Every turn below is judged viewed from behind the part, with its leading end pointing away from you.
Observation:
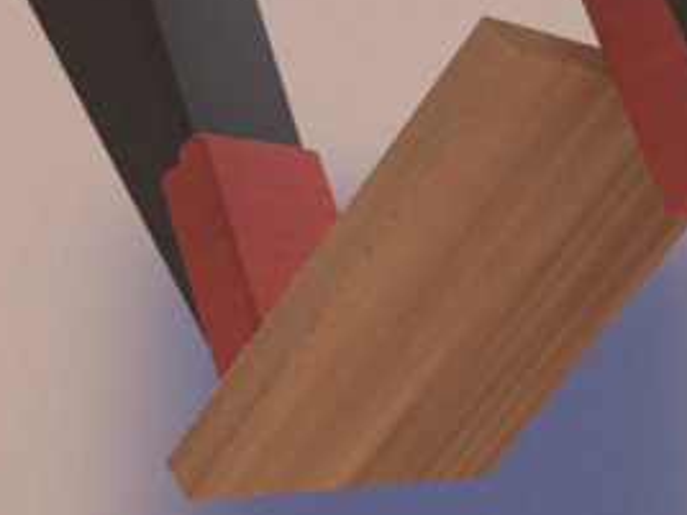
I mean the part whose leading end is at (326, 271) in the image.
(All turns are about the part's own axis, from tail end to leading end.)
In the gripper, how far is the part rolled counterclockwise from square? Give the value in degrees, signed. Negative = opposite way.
-21
